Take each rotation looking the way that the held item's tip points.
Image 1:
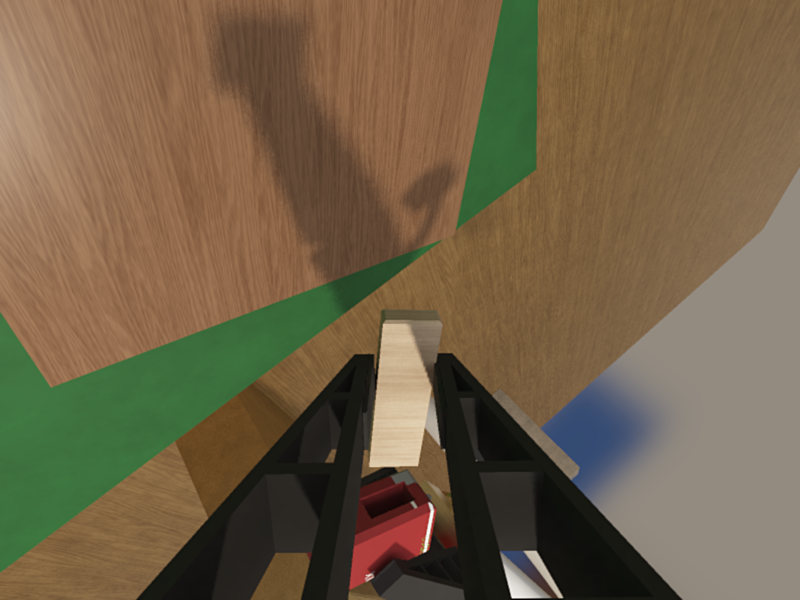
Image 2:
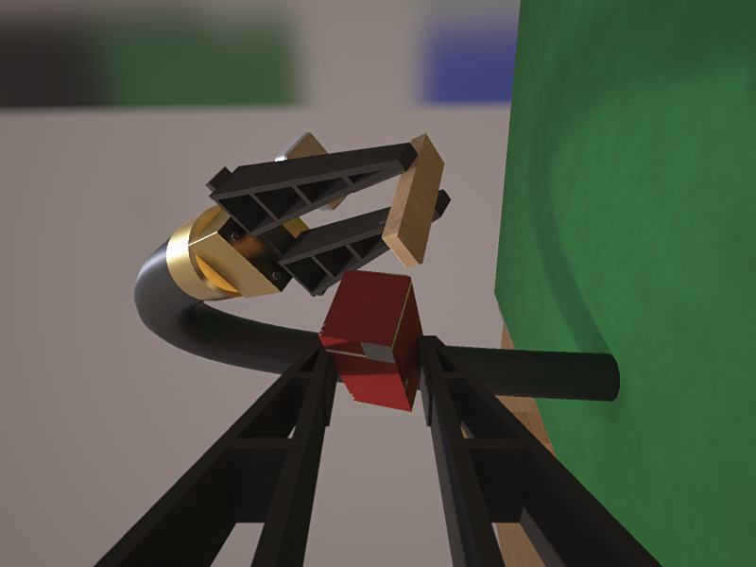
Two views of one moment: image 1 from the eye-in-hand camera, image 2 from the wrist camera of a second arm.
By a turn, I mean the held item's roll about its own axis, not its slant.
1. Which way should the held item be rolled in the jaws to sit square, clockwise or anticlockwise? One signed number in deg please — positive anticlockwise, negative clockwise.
-6

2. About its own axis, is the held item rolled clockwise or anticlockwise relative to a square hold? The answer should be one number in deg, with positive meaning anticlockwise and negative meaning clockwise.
6

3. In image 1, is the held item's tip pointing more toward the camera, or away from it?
away
